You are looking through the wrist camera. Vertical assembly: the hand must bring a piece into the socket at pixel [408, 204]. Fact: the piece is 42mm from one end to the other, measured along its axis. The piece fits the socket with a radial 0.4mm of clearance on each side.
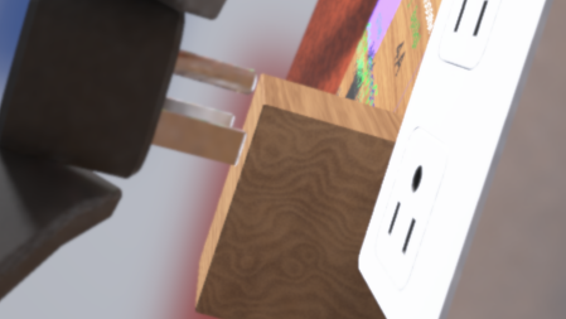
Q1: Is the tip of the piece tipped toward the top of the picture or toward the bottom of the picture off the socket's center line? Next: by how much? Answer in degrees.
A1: 1° up
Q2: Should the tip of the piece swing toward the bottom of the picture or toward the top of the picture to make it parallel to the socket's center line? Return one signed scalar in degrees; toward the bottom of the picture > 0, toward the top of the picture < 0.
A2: 1
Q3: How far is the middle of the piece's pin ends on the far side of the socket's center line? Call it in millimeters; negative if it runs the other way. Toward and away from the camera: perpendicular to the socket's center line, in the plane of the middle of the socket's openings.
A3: -20.8
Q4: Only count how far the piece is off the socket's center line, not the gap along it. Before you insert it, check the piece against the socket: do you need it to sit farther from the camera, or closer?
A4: Farther
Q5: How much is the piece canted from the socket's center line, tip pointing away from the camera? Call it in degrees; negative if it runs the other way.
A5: 8
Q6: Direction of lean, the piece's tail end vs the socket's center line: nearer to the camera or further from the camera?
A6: nearer
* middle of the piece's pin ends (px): [243, 113]
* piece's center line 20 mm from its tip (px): [139, 85]
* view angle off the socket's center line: 72°
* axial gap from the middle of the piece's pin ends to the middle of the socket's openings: 41.8 mm
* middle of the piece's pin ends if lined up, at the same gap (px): [222, 152]
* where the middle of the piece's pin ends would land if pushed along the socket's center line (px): [452, 173]
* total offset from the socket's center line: 22.5 mm
